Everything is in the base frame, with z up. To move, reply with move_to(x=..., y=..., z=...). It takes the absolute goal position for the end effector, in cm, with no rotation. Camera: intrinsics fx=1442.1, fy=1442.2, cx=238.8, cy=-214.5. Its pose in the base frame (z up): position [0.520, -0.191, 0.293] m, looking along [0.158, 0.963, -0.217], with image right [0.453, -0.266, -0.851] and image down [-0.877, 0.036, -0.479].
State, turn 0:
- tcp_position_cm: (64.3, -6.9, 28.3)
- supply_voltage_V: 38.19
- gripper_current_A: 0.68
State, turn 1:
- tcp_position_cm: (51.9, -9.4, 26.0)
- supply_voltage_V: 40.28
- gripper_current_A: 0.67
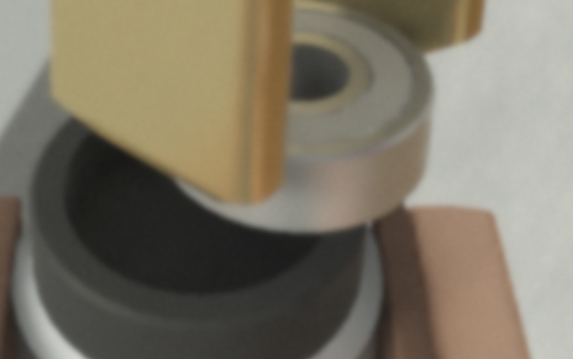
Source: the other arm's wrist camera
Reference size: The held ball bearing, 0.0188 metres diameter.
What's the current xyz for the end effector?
(51.9, -9.4, 26.0)
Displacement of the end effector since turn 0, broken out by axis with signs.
(-12.4, -2.5, -2.3)
